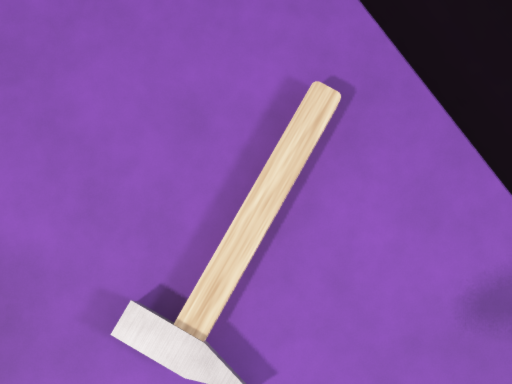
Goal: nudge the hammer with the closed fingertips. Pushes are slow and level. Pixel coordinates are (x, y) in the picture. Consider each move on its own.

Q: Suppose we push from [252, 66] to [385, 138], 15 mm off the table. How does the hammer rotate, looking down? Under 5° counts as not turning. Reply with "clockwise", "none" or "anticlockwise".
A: clockwise

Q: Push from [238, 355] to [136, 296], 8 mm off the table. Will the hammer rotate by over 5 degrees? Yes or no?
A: Yes

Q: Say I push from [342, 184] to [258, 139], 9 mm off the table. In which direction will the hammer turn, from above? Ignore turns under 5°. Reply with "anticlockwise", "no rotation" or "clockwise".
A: anticlockwise
